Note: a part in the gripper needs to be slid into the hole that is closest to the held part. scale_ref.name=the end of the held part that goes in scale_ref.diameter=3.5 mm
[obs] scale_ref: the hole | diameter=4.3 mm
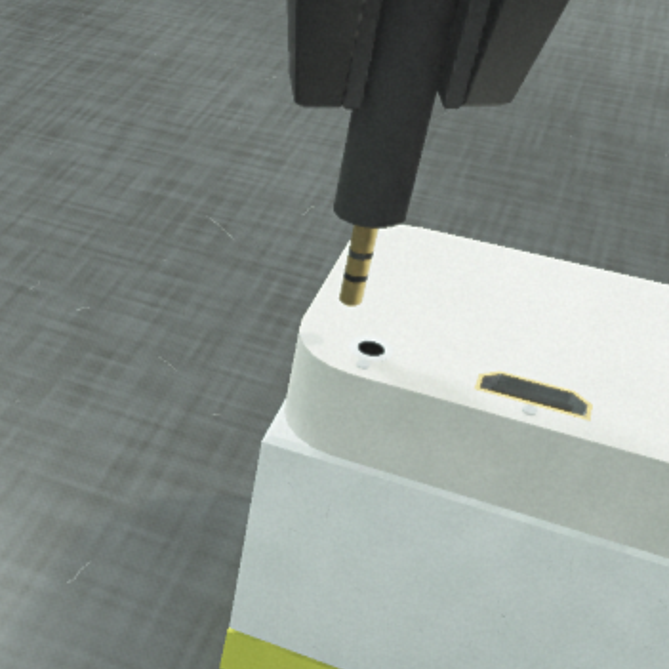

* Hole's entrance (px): [371, 348]
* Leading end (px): [349, 302]
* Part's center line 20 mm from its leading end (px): [378, 169]

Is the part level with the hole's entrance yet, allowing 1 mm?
No
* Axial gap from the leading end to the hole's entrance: 6.2 mm
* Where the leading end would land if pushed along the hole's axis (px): [341, 338]
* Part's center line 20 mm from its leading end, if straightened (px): [380, 170]

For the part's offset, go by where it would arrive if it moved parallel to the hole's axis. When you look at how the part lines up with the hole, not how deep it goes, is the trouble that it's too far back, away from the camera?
Yes

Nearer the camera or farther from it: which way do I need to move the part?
Nearer the camera.

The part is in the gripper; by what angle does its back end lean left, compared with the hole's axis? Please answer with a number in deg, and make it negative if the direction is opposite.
1

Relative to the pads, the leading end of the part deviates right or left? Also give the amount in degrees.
3° left

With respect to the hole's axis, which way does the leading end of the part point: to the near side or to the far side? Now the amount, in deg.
1° to the near side

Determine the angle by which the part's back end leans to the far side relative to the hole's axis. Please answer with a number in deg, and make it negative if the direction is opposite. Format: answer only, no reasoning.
1
